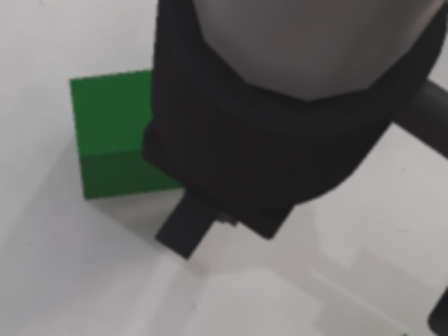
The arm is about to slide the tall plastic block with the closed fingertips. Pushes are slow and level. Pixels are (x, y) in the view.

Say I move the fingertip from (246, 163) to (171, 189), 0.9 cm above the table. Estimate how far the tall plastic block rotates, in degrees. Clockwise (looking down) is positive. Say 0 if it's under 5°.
42
